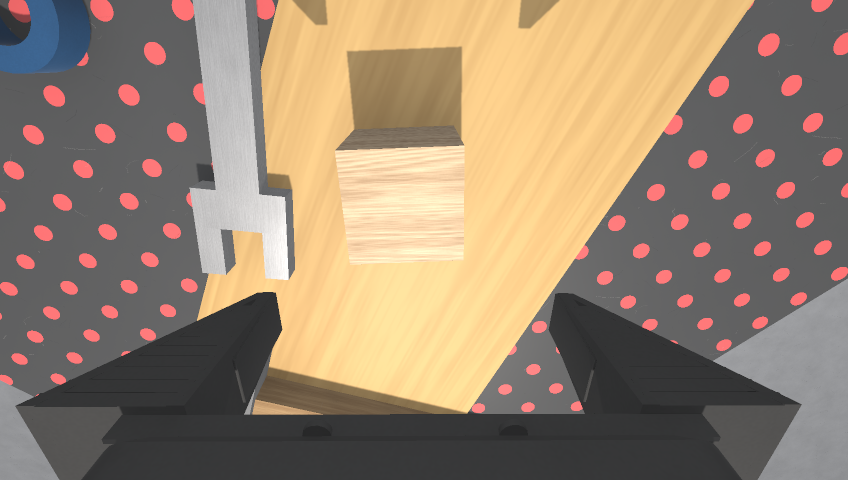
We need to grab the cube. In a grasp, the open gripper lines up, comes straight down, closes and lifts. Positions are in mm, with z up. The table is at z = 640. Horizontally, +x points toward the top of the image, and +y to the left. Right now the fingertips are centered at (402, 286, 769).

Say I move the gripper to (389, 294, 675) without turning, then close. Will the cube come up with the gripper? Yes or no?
Yes

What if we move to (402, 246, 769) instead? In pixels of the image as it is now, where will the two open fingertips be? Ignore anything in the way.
(408, 310) and (678, 310)

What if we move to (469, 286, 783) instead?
(202, 76) and (619, 82)

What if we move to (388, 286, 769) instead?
(286, 346) and (545, 347)

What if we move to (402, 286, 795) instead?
(245, 372) and (583, 372)
